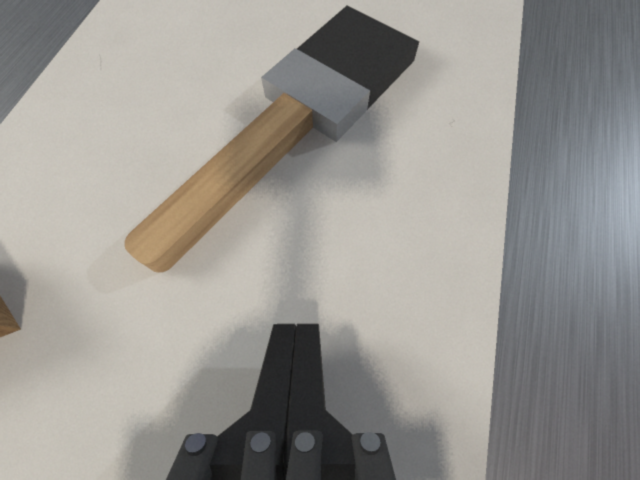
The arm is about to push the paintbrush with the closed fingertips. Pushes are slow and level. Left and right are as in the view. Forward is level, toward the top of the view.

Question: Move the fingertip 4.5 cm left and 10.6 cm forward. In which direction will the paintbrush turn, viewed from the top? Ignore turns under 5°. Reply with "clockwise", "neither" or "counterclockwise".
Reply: clockwise

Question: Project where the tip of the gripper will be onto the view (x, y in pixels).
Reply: (210, 118)

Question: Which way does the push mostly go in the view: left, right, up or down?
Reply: up

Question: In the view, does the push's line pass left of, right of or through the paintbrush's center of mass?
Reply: Left of it

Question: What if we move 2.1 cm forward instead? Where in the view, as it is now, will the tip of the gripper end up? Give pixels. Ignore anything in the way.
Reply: (298, 291)
